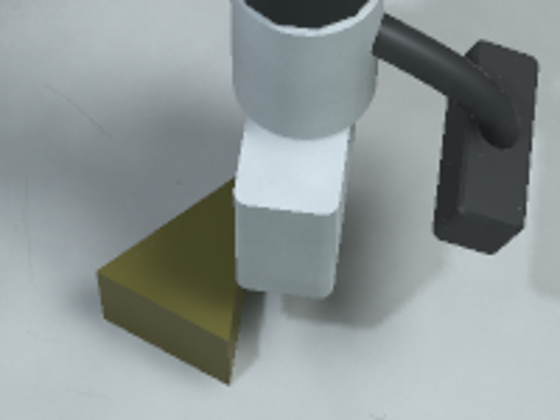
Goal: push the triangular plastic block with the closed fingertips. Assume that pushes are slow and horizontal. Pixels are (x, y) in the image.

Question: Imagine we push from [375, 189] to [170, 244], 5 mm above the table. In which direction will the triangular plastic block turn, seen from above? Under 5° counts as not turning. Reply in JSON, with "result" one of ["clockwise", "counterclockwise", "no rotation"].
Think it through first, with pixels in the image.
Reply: In the image, it goes mostly left.
The center of mass is at [196, 280]. Projected to the push's height, it's at [197, 299].
The push's line passes above the center of mass.
Pushing left, above the center of mass, turns it counterclockwise.
Answer: {"result": "counterclockwise"}
